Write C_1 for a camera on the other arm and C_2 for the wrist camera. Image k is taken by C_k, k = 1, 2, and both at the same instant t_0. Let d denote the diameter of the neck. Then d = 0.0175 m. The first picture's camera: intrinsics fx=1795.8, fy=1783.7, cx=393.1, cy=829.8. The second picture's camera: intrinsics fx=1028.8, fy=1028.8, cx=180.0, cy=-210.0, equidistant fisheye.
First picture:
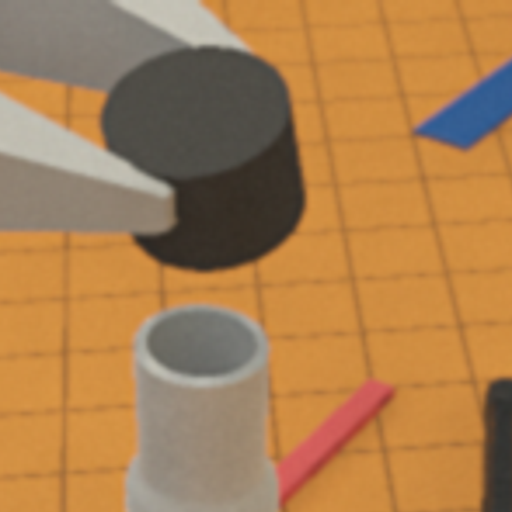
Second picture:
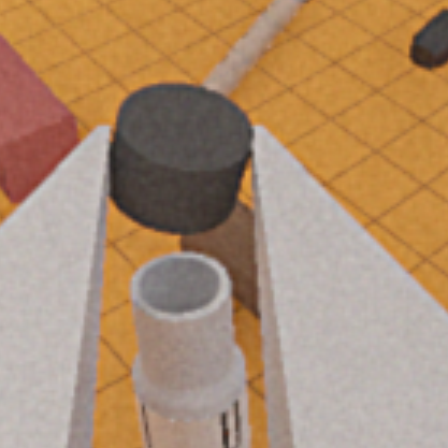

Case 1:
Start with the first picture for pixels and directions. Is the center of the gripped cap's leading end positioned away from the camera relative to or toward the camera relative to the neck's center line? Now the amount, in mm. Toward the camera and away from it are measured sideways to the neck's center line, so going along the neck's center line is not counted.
Toward, 1.3 mm
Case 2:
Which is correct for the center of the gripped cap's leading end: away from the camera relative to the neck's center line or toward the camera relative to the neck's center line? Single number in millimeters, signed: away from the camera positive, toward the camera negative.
-1.3
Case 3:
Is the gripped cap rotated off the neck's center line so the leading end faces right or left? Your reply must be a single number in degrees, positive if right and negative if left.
9.9
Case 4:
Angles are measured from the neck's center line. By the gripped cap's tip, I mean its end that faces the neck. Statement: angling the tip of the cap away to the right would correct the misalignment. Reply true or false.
false
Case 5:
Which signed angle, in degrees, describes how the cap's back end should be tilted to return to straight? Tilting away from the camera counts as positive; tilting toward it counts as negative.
+9.8°
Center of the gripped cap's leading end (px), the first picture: [216, 208]
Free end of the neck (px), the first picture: [201, 343]
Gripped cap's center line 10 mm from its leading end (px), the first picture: [201, 140]
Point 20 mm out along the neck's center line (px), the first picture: [200, 205]
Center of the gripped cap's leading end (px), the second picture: [171, 189]
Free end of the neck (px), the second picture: [179, 284]
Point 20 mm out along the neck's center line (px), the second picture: [170, 200]
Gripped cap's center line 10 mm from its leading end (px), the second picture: [181, 144]
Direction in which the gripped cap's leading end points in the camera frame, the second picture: [-0.16, 0.92, 0.35]
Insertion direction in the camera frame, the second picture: [0.07, 0.95, 0.30]
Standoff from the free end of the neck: 20.4 mm
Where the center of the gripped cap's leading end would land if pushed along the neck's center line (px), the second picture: [180, 275]
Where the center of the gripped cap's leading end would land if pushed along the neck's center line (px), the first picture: [216, 349]
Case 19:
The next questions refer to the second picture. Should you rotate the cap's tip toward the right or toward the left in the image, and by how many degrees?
Toward the right, 13.2°
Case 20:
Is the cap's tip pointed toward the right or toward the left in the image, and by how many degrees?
Toward the left, 13.2°
